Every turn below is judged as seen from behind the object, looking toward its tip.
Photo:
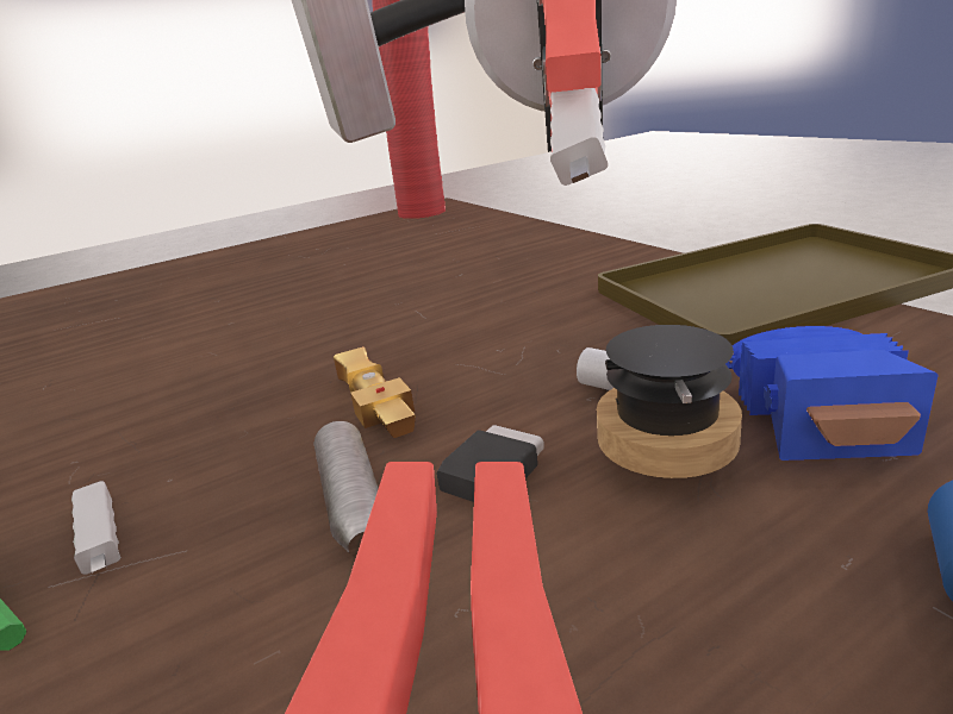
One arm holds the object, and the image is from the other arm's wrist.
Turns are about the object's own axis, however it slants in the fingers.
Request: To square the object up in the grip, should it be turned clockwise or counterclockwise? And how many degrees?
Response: Counterclockwise, 19.4 deg
